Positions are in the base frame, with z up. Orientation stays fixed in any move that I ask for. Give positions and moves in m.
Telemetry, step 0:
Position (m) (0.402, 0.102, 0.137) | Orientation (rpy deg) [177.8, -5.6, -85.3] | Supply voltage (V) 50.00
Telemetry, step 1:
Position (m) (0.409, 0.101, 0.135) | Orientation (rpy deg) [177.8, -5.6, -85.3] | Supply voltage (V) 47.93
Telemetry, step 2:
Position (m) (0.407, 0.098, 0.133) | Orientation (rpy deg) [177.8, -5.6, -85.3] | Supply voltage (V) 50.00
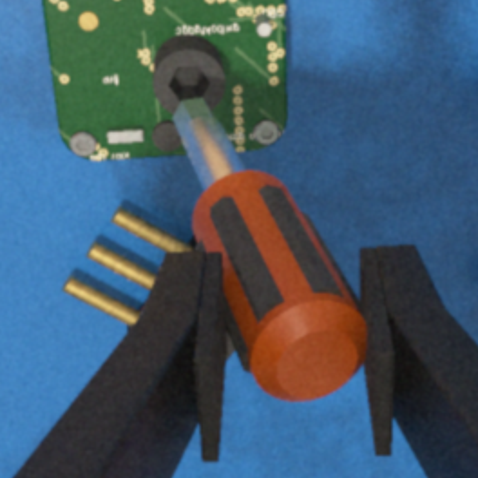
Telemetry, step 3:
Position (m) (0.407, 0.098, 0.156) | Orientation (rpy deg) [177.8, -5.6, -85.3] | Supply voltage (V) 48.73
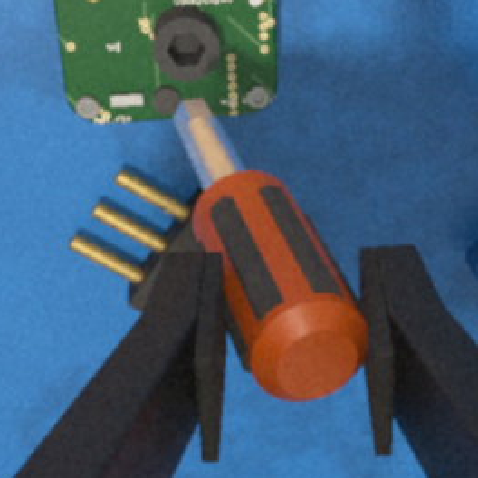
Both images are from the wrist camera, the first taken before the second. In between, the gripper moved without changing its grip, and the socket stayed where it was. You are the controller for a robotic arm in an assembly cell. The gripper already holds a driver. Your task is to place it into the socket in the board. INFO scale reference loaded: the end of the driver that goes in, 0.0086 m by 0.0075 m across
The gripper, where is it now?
(0.407, 0.098, 0.156)

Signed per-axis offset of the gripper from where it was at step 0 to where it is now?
(0.005, -0.004, 0.019)

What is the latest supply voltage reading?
48.73 V
